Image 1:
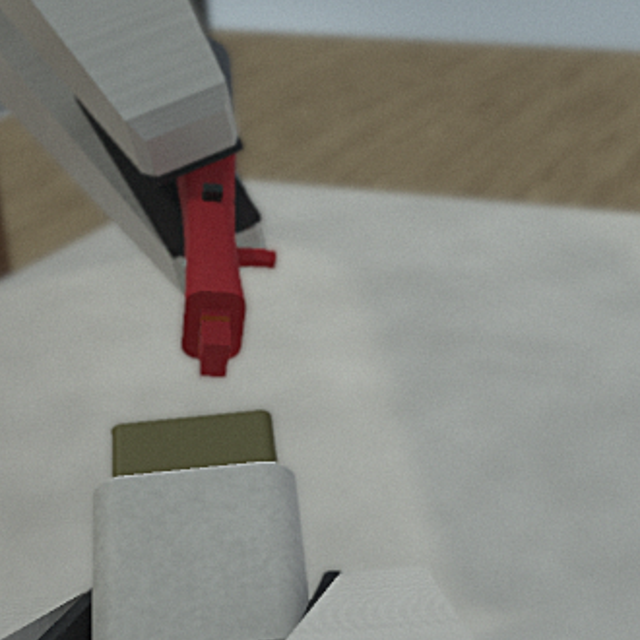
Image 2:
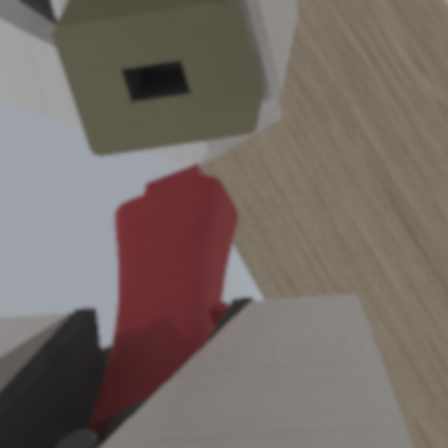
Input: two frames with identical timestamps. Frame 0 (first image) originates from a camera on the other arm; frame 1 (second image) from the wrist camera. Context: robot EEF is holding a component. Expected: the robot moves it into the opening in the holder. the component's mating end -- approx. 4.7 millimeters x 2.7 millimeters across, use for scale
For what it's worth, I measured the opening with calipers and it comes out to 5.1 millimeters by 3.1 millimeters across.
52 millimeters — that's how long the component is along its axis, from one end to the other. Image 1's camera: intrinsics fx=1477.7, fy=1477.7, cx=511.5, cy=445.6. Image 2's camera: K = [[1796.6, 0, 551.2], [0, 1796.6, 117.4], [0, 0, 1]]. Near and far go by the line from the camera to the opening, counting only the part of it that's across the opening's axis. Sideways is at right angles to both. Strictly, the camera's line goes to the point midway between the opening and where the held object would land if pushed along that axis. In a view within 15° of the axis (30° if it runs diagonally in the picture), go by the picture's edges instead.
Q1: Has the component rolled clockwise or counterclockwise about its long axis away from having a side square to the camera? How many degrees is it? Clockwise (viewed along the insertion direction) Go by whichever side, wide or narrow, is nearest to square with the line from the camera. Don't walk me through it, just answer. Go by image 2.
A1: Counterclockwise, 29.2 degrees
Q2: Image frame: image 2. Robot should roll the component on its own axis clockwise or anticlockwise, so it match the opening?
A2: clockwise
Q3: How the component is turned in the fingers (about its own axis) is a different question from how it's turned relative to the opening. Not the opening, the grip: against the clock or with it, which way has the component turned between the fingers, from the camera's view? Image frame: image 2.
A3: against
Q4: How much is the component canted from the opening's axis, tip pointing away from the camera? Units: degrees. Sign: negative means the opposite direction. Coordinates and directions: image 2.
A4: +2.5
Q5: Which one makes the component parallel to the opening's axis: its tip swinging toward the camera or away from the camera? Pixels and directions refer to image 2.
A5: Toward
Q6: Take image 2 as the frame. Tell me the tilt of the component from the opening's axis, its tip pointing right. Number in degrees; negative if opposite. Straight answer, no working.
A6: -5.7
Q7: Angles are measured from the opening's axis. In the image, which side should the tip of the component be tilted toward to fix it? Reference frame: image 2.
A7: Right
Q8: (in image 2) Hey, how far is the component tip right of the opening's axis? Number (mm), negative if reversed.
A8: +4.3
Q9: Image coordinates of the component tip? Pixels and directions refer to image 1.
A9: x=214, y=361
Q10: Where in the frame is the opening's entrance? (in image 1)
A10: x=201, y=469
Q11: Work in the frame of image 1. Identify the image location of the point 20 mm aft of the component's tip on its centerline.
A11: x=209, y=230
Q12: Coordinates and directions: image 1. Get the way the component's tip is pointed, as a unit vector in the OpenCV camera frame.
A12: [0.16, 0.73, -0.67]
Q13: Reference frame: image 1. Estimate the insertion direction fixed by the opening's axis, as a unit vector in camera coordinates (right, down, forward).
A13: [0.17, 0.80, -0.58]
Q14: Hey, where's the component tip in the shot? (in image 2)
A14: x=179, y=184
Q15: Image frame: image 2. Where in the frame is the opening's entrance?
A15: x=156, y=81
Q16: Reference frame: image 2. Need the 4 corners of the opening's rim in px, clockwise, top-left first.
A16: x=123, y=70, x=179, y=61, x=188, y=92, x=132, y=100
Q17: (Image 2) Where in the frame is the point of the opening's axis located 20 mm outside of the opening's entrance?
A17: x=115, y=205
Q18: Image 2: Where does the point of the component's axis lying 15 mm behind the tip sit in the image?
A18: x=170, y=291
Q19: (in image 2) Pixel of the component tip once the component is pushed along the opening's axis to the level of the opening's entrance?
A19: x=205, y=89
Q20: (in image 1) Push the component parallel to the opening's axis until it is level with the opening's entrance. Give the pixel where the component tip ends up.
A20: x=223, y=494
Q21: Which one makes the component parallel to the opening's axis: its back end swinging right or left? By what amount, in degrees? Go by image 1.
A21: Left, 1.0 degrees
